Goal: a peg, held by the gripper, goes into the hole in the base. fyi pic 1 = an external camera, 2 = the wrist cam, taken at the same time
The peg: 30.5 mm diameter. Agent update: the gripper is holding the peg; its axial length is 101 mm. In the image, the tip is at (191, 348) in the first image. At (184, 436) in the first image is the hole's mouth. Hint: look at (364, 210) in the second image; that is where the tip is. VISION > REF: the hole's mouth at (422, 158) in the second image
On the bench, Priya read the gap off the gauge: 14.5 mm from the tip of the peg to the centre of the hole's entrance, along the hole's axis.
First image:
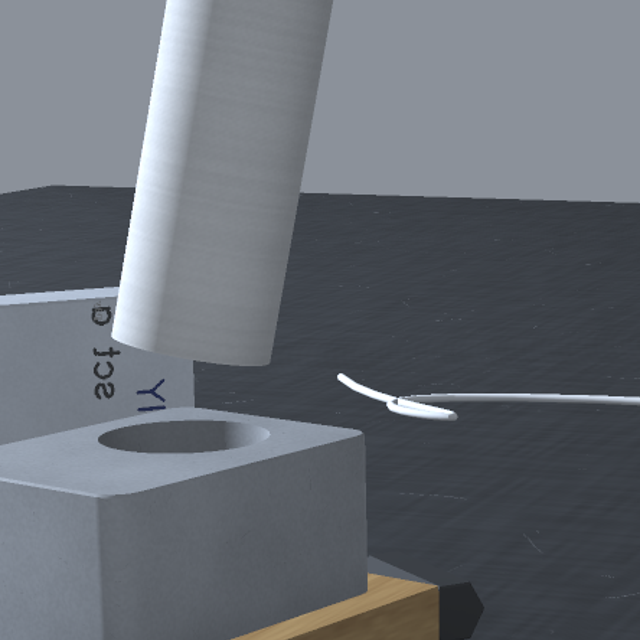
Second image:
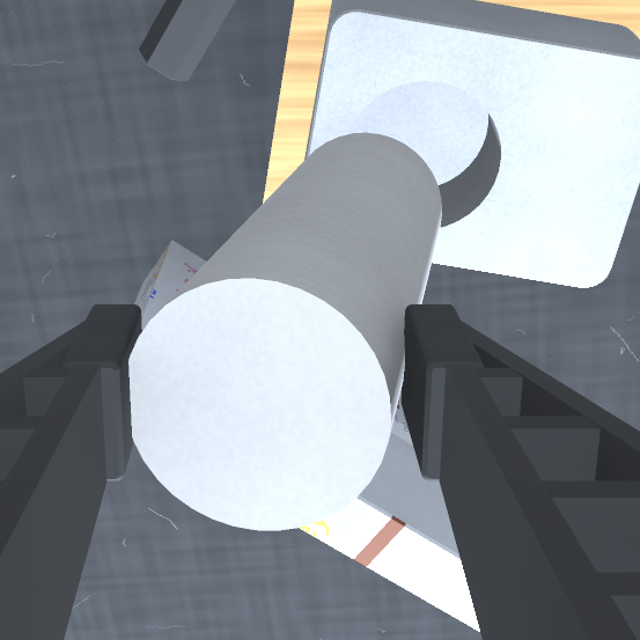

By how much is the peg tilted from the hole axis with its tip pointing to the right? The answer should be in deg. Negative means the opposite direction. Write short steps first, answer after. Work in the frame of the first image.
Tip at (191, 348)
50 mm back along its center line: (235, 90)
If it were straight, that would be at (182, 86)
The difference has a component of 52.7 px to the right
At about 5.36 px/mm, that's 52.7 / 5.36 = 9.8 mm
Its rear end leans asin(9.8 / 50) = 11° that way, so its tip points to the left
Answer: -11
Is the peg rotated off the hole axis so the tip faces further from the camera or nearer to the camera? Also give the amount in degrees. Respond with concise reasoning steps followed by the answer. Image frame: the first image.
If it were straight, the peg would be seen about 81° from end-on
It's seen about 82° from end-on
Its rear end leans 82 - 81 = 1° further from the camera, so its tip points nearer to the camera
Answer: 1° nearer
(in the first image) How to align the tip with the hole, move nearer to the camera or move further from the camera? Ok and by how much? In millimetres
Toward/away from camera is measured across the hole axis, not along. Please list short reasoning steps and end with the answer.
The first image: tip at (191, 348), hole at (184, 436)
The second image: tip at (364, 210), hole at (422, 158)
Let g be the gap along the axis, d the offset away from the first image's camera, and s the offset to the right in the first image
s ≈ 1.8 mm
In the first image it looks 16.7 mm out along the axis: 0.98 g + 0.19 d = 16.7
In the second image it looks -12.7 mm across the axis (right is positive): -0.92 d - 0.39 s = -12.7
Solving: g = 14.5 mm, d = 13.0 mm
Answer: 13.0 mm nearer
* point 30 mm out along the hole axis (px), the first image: (178, 277)
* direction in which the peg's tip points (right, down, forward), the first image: [-0.19, 0.97, 0.14]
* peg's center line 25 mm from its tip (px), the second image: (346, 241)
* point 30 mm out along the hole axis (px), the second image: (430, 212)
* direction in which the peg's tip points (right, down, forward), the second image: [0.20, -0.33, 0.92]
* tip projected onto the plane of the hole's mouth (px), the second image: (363, 184)
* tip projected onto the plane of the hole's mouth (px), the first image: (193, 423)
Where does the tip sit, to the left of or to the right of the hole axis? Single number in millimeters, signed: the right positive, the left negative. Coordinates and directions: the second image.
-12.4
